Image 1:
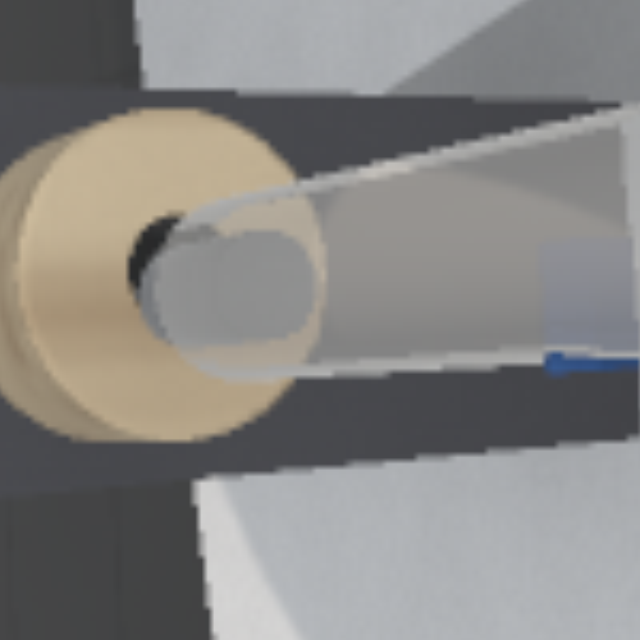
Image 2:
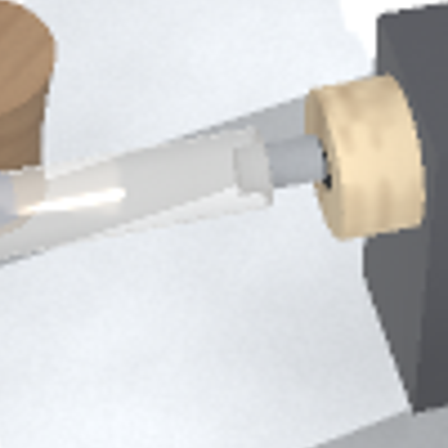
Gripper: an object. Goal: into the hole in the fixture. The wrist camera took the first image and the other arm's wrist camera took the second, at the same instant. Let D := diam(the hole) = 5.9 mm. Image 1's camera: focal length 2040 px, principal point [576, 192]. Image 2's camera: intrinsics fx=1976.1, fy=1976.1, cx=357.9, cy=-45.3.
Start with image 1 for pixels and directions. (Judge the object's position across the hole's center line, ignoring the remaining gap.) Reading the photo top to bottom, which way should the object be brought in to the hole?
Toward the top

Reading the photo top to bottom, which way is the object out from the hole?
Toward the bottom

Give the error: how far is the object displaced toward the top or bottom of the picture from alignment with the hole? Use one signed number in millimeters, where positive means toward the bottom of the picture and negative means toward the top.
+1.3 mm
